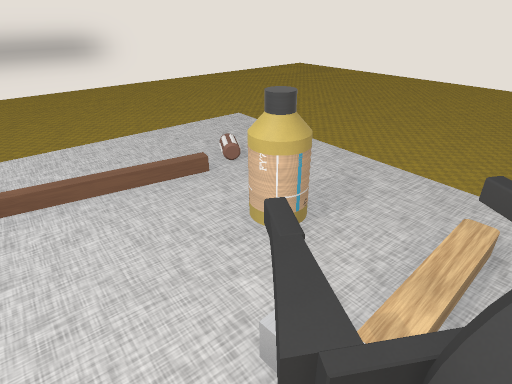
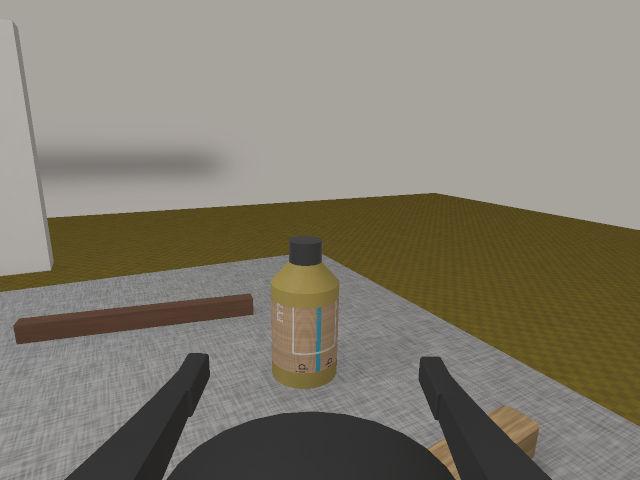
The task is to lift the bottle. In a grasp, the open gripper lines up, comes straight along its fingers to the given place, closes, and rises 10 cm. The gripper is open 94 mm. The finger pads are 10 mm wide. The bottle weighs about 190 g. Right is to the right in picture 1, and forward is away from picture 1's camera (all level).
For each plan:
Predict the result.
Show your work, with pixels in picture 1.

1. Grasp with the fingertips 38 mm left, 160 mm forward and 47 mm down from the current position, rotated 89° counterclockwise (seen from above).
Open fingertips: (269, 141) and (291, 180)
Their height above the table: 58 mm
Way in: clear.
The fingers overlap it by 30 mm from their tips.
Width at the pads: 58 mm
Once gripped, the pads press on it head-on.
Weight: about 190 g
Center of mass: (279, 166)
The pads can hold that.
Answer: It's held firmly, and lifts cleanly.
